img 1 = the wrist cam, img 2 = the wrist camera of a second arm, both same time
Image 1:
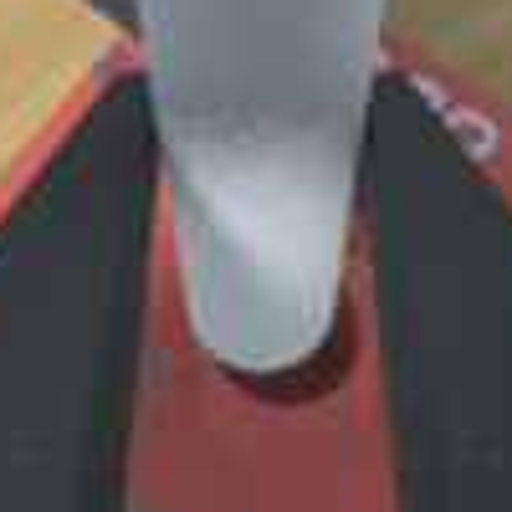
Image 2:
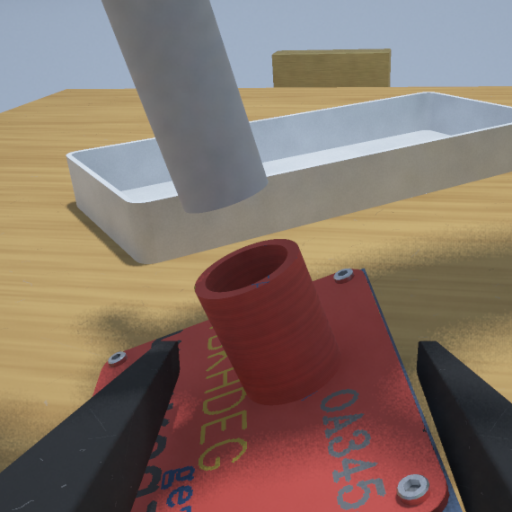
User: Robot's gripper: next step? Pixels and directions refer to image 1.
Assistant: Swing the held pipe's tail end 5° farther from the camera, pivoting on its tip. Shift the held pipe 3 mm right and 1 mm farther from the camera. Then push it straight in.
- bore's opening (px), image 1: [287, 333]
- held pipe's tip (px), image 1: [260, 297]
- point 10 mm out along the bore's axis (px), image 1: [288, 308]
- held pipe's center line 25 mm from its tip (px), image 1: [260, 239]
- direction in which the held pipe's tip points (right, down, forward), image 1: [0.00, 0.36, 0.93]
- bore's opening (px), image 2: [246, 267]
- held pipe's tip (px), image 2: [225, 194]
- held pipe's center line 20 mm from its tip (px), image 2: [188, 90]
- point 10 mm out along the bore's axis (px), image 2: [227, 225]
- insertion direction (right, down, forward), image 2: [0.35, 0.80, 0.50]
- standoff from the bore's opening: 16 mm
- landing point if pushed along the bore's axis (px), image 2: [257, 267]
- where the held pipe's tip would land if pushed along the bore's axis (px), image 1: [260, 339]
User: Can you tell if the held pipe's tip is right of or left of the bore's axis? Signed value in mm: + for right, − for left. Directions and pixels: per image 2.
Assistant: +2
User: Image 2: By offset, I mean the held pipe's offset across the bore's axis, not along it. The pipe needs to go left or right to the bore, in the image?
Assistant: Left
